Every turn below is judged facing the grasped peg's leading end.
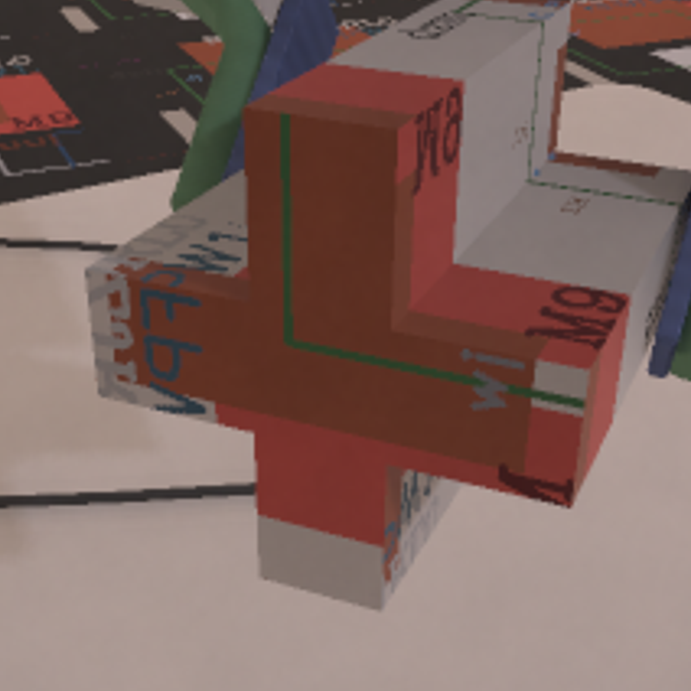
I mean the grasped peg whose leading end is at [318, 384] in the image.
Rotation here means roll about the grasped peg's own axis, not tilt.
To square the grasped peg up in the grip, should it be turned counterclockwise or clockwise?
Clockwise

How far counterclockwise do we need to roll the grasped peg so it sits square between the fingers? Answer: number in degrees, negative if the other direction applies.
-5
